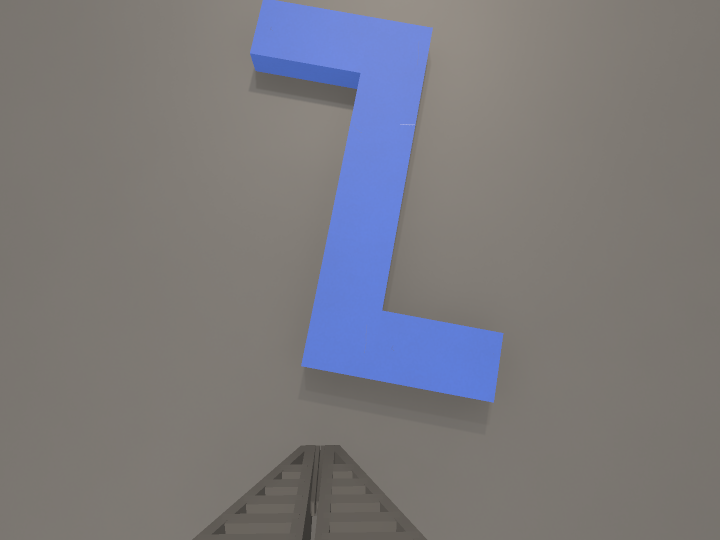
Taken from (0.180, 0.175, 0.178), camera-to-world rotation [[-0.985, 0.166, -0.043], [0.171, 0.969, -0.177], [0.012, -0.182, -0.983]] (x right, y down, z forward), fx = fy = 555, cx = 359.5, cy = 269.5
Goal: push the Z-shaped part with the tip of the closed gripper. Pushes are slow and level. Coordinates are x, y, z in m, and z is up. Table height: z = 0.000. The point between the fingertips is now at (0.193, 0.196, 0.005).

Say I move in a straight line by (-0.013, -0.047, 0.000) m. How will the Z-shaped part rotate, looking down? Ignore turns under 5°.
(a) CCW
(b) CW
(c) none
c

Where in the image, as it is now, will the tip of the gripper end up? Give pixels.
(337, 291)
